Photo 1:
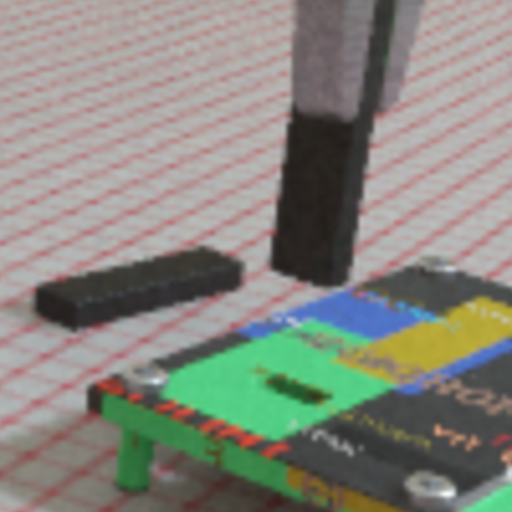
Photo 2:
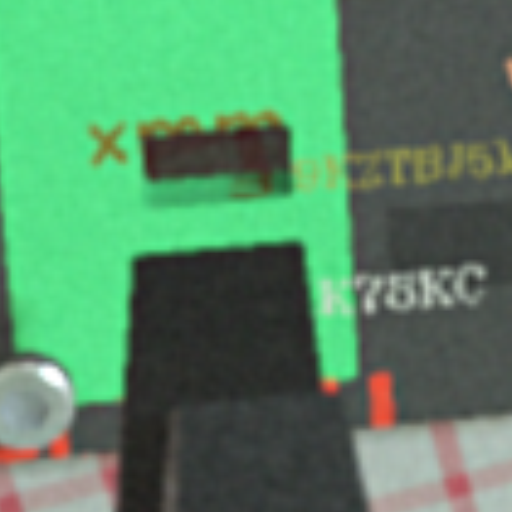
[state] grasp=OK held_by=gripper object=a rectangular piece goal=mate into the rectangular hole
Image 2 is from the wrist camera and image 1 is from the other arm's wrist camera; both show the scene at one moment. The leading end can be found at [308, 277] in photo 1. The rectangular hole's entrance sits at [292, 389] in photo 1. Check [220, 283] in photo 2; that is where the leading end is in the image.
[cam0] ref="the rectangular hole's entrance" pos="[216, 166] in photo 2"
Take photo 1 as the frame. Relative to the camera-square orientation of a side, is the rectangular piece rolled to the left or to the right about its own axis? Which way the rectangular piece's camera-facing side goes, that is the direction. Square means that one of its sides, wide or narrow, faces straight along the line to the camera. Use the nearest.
left
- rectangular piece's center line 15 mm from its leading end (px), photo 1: [323, 174]
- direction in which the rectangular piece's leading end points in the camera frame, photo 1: [-0.12, 0.91, 0.39]
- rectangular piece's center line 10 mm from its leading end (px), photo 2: [223, 369]
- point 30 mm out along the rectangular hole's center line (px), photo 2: [223, 399]
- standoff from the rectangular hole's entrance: 17.0 mm
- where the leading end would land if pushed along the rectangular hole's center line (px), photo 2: [217, 166]
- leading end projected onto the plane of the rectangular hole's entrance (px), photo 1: [292, 389]
